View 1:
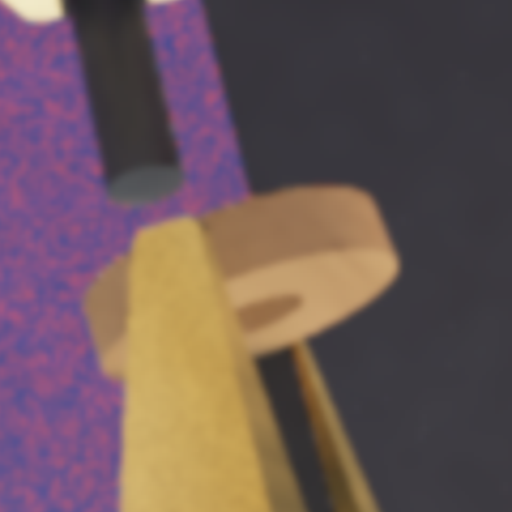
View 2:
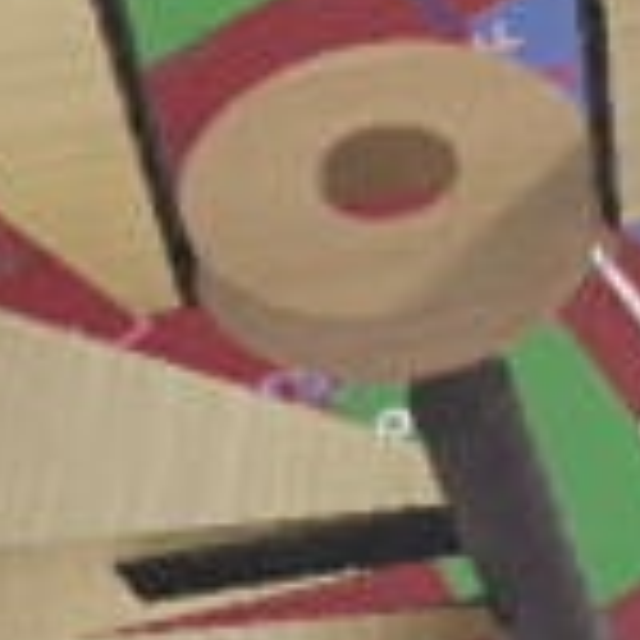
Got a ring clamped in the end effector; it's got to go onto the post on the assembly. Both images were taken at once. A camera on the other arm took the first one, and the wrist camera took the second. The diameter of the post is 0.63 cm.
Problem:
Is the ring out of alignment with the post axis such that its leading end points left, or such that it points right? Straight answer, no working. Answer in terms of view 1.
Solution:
left
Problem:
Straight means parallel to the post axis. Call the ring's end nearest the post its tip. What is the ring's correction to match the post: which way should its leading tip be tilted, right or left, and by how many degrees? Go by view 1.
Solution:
Right, 5 degrees
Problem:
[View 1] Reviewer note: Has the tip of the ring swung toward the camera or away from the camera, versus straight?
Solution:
The tip has swung 8° toward the camera.
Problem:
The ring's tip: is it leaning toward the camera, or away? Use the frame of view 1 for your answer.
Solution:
toward
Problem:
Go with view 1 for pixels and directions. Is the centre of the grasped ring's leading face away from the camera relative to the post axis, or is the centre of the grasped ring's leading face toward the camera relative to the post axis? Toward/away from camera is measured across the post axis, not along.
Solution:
toward
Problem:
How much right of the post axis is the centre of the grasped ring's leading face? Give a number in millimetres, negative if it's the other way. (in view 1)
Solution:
4.8
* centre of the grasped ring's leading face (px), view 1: [228, 254]
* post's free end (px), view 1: [146, 186]
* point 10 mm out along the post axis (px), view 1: [173, 306]
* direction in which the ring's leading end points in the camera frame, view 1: [-0.31, -0.81, 0.50]
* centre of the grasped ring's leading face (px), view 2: [396, 237]
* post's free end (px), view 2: [459, 391]
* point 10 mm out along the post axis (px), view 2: [414, 275]
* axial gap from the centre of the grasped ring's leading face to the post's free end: 7.9 mm
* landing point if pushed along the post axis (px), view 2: [432, 328]
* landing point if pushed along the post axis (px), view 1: [205, 160]
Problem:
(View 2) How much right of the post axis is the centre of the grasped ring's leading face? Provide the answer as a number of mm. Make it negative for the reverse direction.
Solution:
-0.2
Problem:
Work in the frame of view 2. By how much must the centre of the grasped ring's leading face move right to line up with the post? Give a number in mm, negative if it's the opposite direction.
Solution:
0.2
